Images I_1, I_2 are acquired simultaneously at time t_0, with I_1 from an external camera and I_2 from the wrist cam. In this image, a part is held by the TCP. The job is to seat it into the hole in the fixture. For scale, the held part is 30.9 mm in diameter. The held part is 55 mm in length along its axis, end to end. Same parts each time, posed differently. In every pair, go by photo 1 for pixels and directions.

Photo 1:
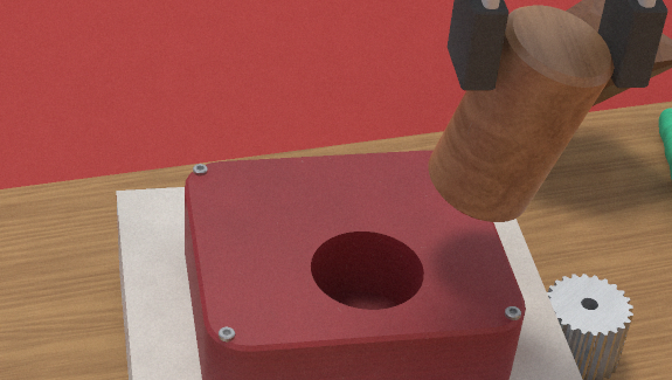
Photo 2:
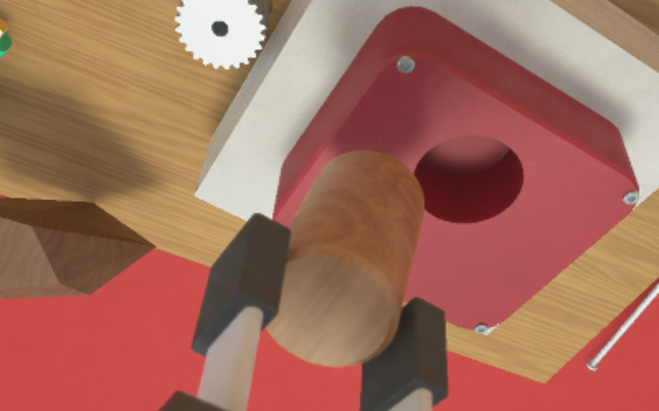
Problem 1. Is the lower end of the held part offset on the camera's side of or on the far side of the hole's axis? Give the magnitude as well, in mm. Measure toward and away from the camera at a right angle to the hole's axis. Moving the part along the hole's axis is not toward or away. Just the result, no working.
Far side, 15 mm
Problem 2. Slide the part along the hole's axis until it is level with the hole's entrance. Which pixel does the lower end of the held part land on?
(464, 248)
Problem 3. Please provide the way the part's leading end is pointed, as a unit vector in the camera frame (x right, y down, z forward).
[-0.31, 0.66, 0.68]

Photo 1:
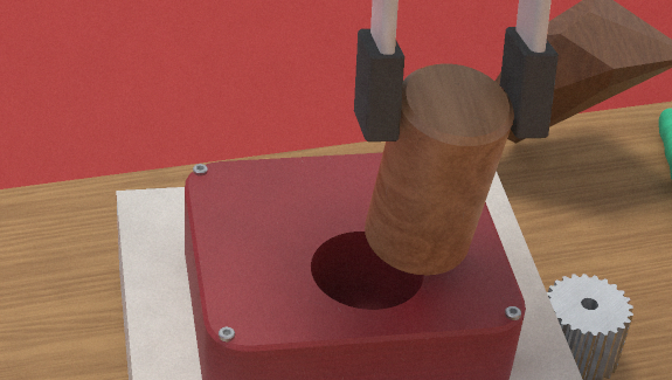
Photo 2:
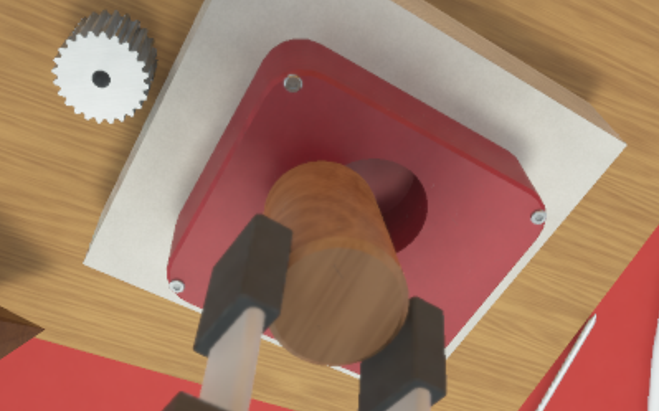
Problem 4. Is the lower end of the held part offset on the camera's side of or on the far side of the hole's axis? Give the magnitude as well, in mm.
Far side, 8 mm
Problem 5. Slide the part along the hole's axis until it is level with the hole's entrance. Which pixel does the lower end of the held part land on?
(413, 256)
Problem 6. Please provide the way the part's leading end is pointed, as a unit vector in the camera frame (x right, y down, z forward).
[-0.13, 0.67, 0.73]

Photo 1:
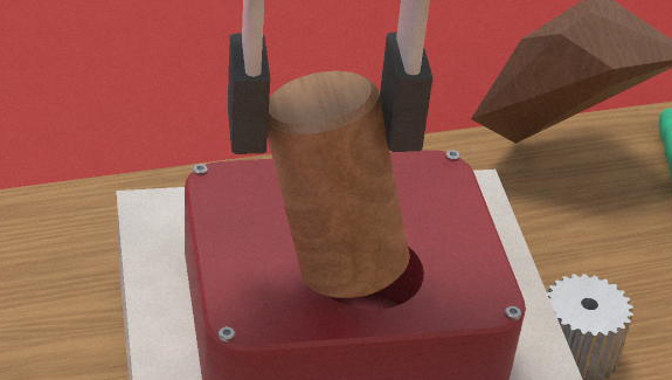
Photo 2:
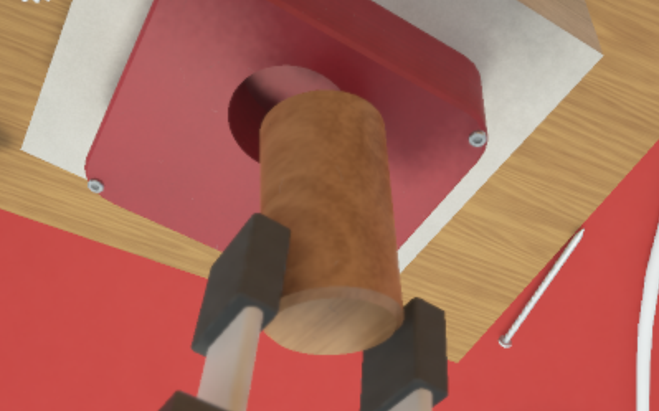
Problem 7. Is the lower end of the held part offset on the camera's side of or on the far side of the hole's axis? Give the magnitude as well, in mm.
Camera's side, 10 mm
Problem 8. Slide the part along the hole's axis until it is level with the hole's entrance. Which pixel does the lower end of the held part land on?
(353, 290)
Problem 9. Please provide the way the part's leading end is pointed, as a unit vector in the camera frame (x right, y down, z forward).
[0.20, 0.82, 0.53]
